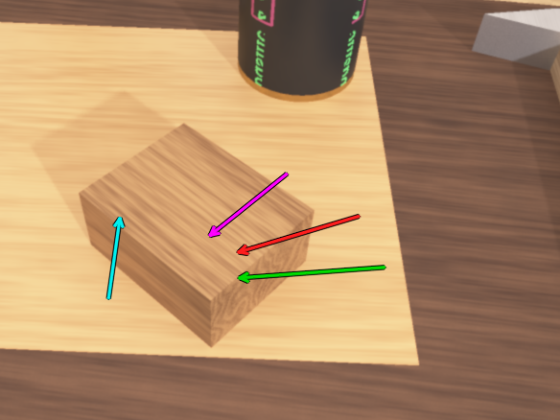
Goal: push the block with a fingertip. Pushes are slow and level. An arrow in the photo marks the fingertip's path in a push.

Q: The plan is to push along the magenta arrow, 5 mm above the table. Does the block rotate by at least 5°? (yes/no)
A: no

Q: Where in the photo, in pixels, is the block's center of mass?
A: (196, 228)

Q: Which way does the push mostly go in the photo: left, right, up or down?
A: left

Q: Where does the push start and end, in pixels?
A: From (286, 174) to (210, 235)
